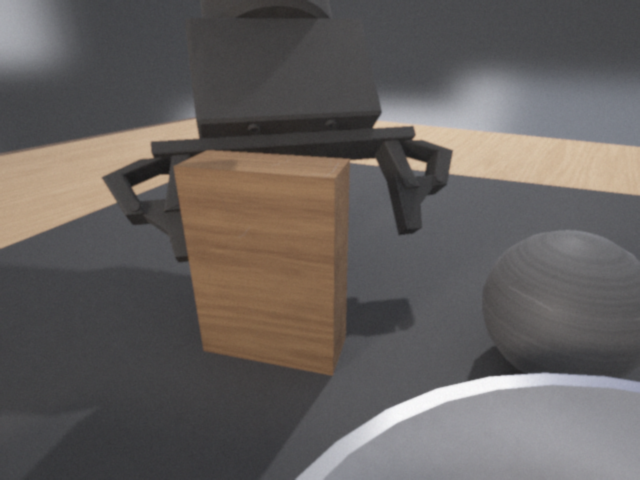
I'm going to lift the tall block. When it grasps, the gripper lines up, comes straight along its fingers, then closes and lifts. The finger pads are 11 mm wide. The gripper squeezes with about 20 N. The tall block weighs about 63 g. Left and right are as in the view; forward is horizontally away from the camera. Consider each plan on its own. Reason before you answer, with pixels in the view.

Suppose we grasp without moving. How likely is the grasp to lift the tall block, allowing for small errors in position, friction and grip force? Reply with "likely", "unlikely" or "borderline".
Open fingertips: (196, 257) and (402, 232)
Their height above the table: 36 mm
Way in: clear.
The fingers overlap it by 11 mm from their tips.
They meet a corner or a slope.
That's too steep for friction to hold.
Answer: unlikely

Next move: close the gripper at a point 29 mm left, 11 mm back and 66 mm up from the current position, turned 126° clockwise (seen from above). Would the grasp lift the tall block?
Open fingertips: (114, 110) and (276, 79)
Their height above the table: 102 mm
Way in: clear.
Between the pads: nothing. They close 29 mm to the side of it.
Answer: No

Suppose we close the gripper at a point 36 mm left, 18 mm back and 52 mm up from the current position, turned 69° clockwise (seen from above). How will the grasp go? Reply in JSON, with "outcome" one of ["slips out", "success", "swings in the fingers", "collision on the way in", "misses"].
Open fingertips: (159, 118) and (261, 165)
Their height above the table: 88 mm
Way in: clear.
Between the pads: nothing. They close 6 mm short of it.
Answer: {"outcome": "misses"}

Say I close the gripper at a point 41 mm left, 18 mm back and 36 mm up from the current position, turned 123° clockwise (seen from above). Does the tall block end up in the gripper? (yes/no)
Open fingertips: (89, 227) and (248, 149)
Their height above the table: 72 mm
Way in: clear.
The fingers overlap it by 14 mm from their tips.
Width at the pads: 23 mm
Once gripped, the pads press on it head-on.
Weight: about 63 g
Center of mass: (270, 263)
The pads can hold that.
Answer: yes
